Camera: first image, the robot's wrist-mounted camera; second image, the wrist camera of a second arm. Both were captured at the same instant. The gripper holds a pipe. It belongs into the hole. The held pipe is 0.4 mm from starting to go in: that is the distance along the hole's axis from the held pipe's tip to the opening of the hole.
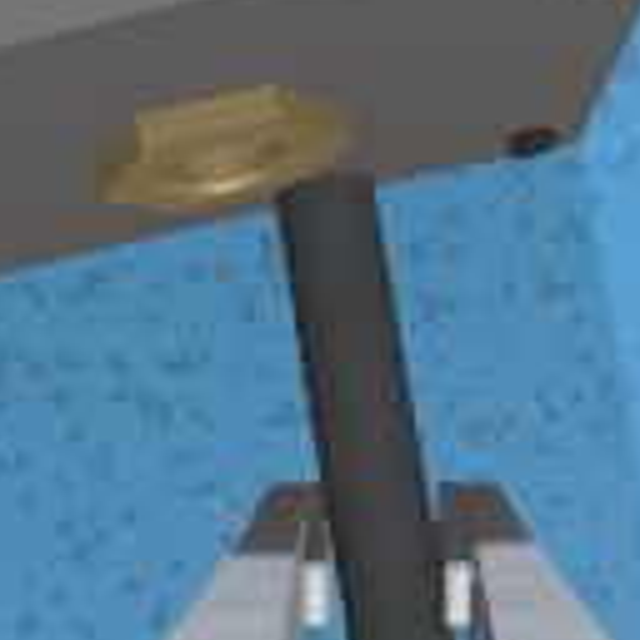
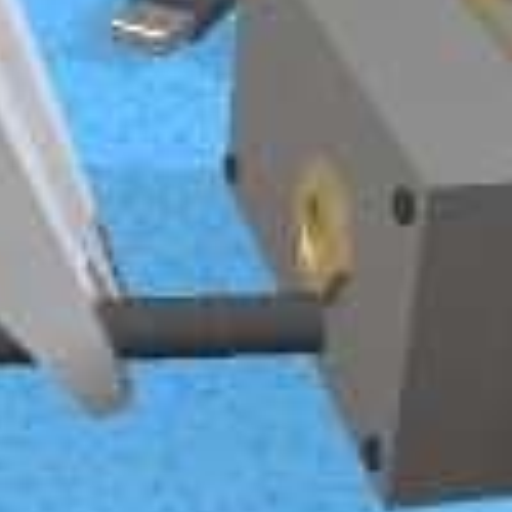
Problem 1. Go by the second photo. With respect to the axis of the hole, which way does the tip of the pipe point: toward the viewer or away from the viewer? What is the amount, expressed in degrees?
Toward, 3°

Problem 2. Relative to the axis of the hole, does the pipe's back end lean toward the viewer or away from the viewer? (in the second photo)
Away

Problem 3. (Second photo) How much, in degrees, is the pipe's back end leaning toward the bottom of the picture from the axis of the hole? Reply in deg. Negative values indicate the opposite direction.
-3

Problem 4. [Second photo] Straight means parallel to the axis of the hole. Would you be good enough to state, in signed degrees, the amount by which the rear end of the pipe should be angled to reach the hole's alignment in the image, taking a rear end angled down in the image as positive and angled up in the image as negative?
+3°
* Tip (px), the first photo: (324, 189)
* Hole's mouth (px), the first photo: (225, 170)
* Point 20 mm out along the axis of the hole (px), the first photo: (281, 420)
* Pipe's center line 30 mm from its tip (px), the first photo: (383, 540)
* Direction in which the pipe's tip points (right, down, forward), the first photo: [-0.17, -0.97, 0.16]
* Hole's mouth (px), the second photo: (312, 234)
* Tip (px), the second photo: (317, 322)
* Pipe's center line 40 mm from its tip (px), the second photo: (21, 333)
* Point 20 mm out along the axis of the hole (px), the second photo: (168, 244)
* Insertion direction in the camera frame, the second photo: [0.95, -0.08, 0.30]
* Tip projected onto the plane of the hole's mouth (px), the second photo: (320, 322)
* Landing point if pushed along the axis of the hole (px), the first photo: (322, 184)

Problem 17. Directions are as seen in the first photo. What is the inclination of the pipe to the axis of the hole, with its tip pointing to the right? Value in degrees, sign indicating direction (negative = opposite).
4
